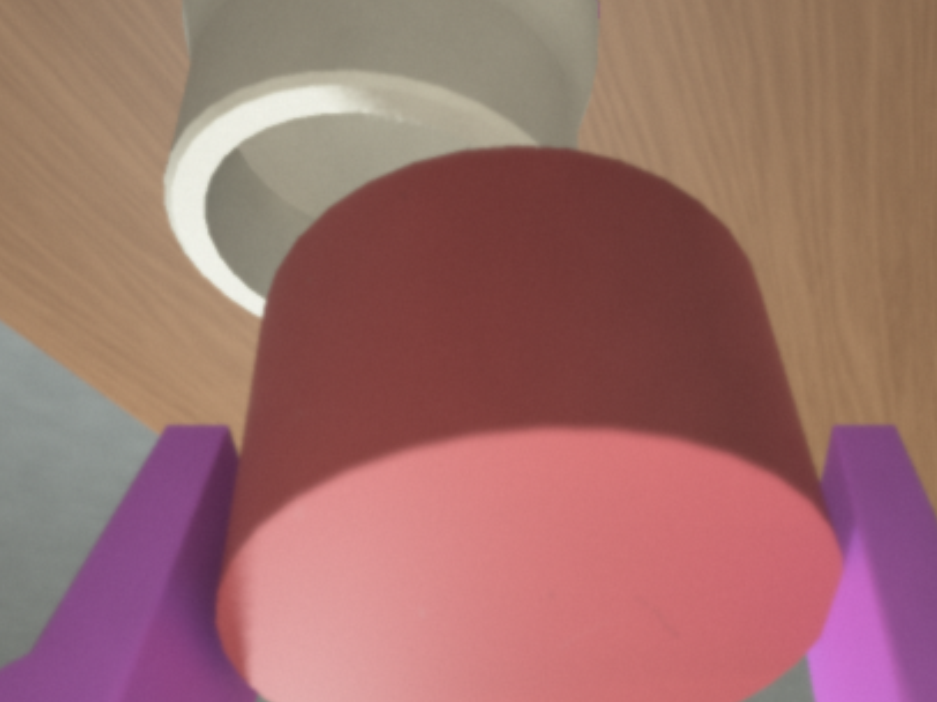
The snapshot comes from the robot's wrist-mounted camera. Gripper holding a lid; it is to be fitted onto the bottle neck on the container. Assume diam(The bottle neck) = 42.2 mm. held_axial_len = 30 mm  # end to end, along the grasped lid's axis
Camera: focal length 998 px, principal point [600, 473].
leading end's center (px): [519, 360]
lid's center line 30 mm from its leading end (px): [539, 631]
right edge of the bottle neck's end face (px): [571, 258]
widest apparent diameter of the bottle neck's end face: 404 px
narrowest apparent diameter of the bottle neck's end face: 261 px
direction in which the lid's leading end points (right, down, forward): [-0.10, -0.78, 0.62]

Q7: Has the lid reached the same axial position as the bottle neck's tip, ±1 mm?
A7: no
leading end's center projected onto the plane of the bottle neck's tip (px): [520, 235]

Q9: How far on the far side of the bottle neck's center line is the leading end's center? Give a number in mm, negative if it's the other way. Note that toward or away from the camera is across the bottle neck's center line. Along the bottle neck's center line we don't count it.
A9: -2.8

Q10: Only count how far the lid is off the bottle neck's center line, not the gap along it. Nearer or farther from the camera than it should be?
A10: nearer

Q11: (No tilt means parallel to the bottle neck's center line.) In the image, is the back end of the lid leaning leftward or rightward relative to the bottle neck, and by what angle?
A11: Rightward, 2°

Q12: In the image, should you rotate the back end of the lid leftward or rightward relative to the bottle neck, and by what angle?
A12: Leftward, 2°

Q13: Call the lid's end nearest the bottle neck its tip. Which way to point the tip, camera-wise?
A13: Toward the camera.

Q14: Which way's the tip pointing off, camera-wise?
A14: Away from the camera.

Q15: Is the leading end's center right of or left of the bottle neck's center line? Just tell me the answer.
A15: right
